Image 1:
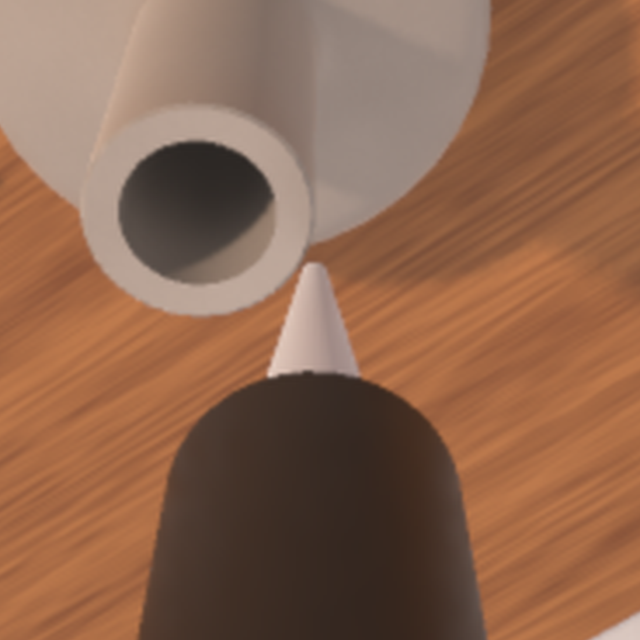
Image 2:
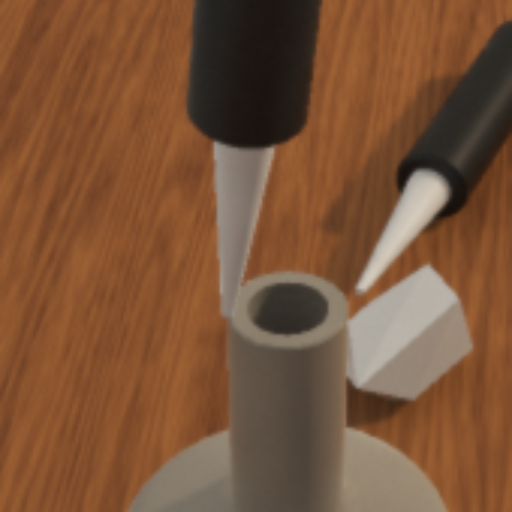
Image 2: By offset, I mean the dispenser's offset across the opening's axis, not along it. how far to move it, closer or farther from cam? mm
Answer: farther, 4.8 mm

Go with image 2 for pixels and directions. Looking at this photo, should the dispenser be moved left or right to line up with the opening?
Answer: It should be moved right.

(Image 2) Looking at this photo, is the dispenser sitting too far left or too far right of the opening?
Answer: It's sitting too far left.

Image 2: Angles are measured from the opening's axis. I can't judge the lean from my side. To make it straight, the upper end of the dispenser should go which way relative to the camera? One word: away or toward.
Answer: away

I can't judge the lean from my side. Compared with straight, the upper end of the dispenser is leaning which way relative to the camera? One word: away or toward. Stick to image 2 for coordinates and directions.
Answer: toward

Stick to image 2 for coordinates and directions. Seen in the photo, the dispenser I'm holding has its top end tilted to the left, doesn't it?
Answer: No

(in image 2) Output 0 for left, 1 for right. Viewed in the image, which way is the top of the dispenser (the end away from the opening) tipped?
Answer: 1
